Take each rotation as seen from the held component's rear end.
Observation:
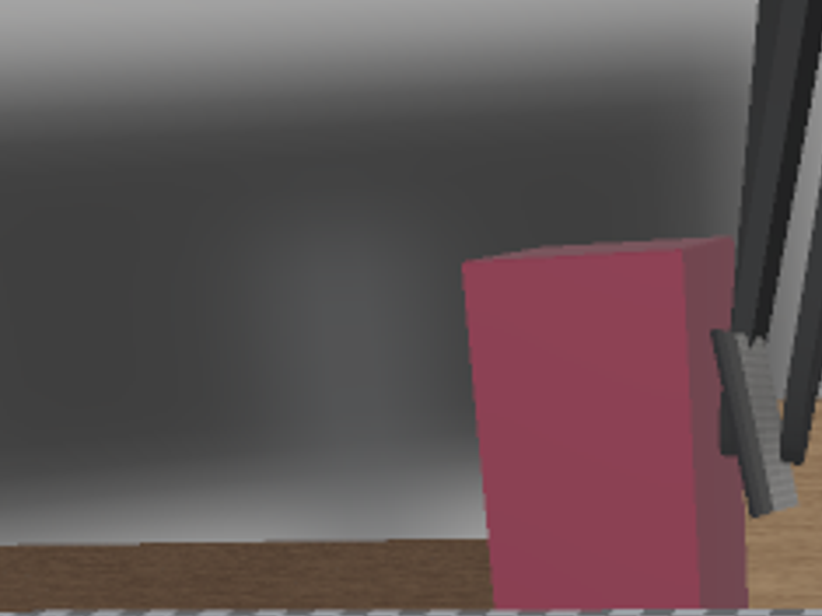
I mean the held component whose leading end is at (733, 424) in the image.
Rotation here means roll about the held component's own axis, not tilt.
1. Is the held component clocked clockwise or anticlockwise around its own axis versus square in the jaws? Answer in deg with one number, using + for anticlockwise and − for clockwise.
-20
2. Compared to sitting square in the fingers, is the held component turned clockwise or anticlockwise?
Clockwise
